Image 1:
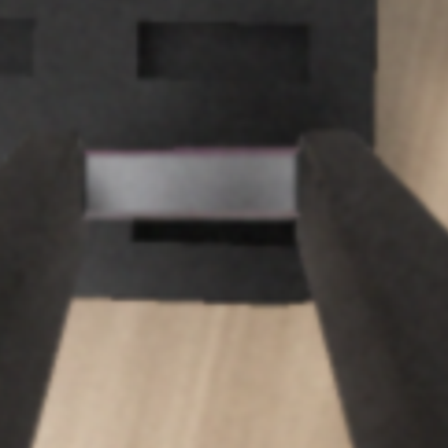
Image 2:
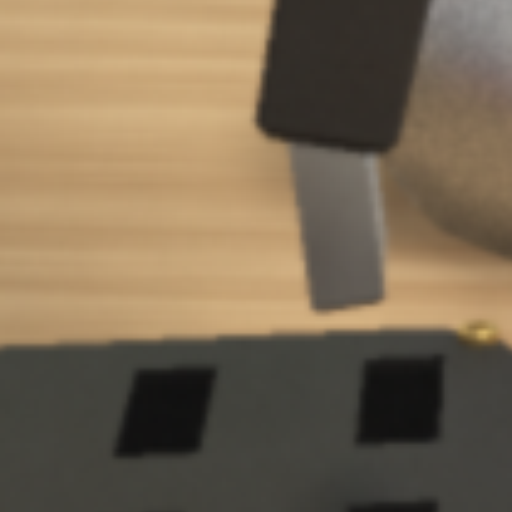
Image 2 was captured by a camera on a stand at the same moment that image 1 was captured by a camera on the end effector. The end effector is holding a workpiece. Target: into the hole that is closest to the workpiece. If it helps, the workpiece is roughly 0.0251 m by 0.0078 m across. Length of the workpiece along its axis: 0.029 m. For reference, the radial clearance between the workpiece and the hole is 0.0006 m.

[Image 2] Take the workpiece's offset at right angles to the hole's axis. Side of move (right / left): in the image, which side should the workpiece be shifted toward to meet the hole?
Right
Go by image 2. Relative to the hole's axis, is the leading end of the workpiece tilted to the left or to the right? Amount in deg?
6° right
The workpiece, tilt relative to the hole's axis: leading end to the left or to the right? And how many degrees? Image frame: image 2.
6° right
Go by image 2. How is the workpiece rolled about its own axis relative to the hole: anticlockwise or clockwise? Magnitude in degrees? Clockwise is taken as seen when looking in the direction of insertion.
2° anticlockwise
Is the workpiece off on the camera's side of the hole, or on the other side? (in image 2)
the camera's side
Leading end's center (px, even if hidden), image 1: (199, 190)
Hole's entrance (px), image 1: (218, 215)
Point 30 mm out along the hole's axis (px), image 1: (206, 239)
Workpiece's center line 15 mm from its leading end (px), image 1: (195, 186)
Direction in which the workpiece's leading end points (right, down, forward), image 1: [0.04, 0.13, 0.99]
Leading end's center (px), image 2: (350, 275)
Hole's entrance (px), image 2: (401, 398)
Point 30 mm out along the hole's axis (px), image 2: (395, 136)
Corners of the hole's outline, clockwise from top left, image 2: (363, 358), (444, 355), (440, 441), (354, 445)
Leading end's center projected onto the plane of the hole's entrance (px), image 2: (353, 407)
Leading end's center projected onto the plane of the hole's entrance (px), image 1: (206, 181)
